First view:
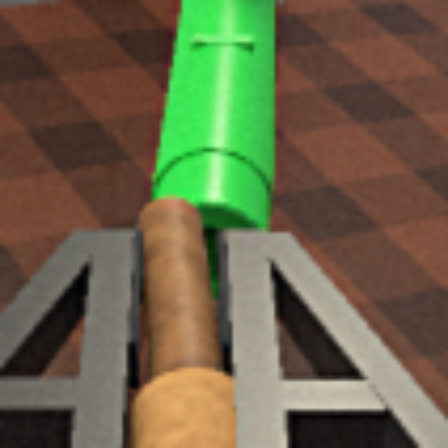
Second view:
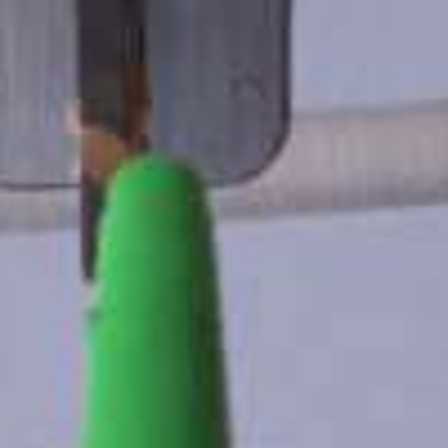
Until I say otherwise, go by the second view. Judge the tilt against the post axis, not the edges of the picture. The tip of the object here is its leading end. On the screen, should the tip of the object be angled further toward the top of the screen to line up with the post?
No
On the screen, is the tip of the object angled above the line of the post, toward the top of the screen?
Yes
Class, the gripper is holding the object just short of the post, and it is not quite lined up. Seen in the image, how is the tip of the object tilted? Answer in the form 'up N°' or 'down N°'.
up 7.4°
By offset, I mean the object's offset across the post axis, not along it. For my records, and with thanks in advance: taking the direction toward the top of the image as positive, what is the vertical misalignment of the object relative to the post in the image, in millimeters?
-3.2 mm
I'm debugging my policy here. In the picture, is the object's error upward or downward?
Downward
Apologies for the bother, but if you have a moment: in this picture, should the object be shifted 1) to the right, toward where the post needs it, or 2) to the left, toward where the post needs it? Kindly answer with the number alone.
2
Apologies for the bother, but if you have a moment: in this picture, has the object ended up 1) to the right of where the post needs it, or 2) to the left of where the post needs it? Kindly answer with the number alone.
1
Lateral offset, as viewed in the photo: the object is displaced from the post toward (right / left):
Right
